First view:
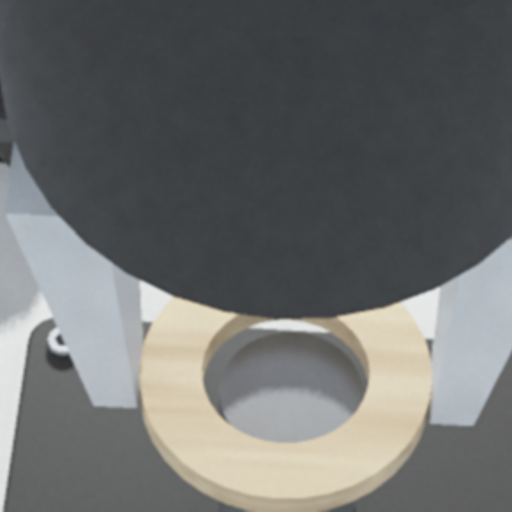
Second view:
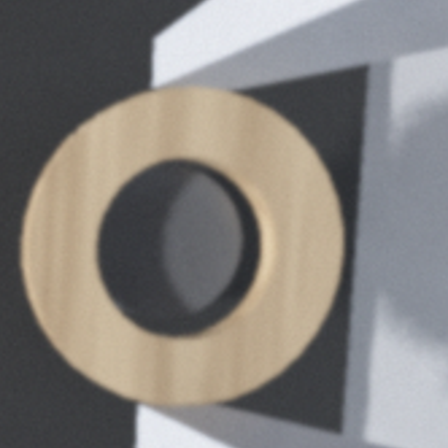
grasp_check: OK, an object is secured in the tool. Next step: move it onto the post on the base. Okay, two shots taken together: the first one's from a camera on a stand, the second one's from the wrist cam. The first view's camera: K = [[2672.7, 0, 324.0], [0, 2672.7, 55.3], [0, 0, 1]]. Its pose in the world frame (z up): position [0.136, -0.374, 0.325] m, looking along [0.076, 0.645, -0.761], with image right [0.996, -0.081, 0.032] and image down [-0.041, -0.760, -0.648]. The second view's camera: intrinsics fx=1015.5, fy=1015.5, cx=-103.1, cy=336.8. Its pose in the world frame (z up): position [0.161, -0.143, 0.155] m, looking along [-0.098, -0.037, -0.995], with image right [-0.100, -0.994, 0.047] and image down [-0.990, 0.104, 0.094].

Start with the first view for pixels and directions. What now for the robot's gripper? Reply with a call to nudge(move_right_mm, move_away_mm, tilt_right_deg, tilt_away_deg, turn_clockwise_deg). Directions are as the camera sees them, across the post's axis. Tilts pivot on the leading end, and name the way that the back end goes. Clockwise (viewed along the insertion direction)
nudge(0.8, 0.6, 0, 0, 0)
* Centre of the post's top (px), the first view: (291, 391)
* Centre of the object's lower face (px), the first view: (285, 389)
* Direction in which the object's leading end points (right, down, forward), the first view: [-0.03, 0.65, 0.76]
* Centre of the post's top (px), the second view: (166, 242)
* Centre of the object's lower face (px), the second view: (175, 248)
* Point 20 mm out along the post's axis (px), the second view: (226, 242)
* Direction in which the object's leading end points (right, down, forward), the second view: [-0.05, -0.10, 0.99]
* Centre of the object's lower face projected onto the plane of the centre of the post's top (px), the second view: (171, 248)
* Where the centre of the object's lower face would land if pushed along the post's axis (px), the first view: (284, 395)
